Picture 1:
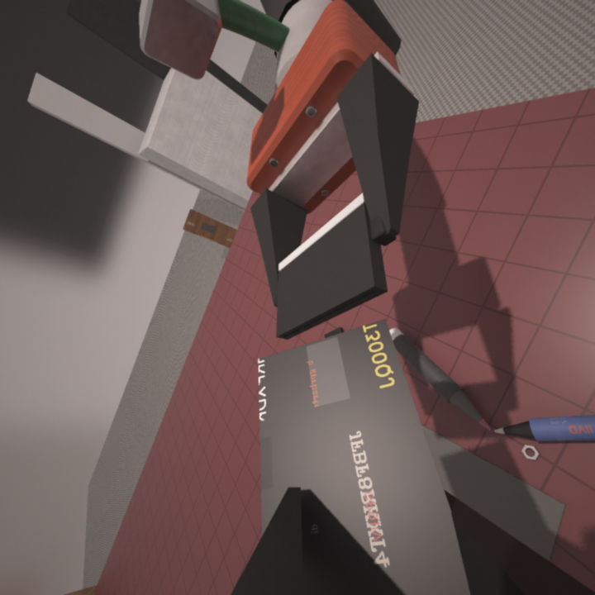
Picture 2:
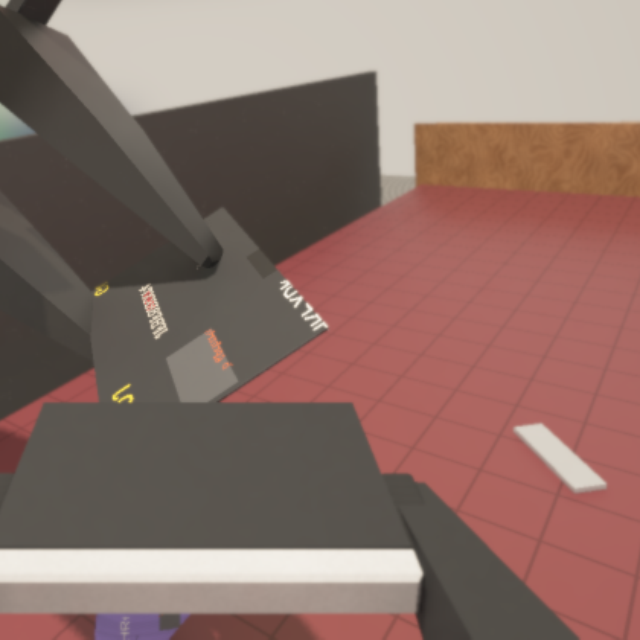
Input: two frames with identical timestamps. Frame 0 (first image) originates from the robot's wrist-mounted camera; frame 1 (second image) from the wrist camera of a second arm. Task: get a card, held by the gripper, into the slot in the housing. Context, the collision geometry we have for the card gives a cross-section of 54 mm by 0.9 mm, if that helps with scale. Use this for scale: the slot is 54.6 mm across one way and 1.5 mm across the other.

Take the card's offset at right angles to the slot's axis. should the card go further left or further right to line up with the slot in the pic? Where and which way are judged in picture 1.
further right
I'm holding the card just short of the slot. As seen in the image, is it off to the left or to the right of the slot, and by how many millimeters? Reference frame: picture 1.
To the left, 2 mm
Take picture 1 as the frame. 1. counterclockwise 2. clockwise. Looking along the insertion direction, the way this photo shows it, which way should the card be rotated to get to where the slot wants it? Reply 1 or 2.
1
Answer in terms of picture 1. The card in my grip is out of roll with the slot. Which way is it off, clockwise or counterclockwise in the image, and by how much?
Clockwise, by 31°.
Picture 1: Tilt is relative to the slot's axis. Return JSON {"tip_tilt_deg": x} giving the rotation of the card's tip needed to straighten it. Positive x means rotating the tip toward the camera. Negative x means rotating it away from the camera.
{"tip_tilt_deg": 11}
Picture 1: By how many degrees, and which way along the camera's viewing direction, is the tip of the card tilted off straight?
11° away from the camera
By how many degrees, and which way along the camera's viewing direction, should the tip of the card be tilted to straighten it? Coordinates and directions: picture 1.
11° toward the camera
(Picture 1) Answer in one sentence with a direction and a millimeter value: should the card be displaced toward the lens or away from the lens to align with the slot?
It should be displaced 4 mm toward the lens.
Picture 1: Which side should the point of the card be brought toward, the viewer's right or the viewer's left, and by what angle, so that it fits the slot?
The viewer's right, 7°
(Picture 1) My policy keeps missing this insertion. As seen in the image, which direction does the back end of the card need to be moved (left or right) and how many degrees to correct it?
Left, 7 degrees
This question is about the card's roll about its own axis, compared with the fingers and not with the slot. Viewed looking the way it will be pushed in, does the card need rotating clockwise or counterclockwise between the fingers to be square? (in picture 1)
clockwise
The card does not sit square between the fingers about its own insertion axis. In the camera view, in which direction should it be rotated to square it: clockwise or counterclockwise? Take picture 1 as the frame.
Clockwise
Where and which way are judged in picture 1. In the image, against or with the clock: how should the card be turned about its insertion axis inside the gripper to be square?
with the clock
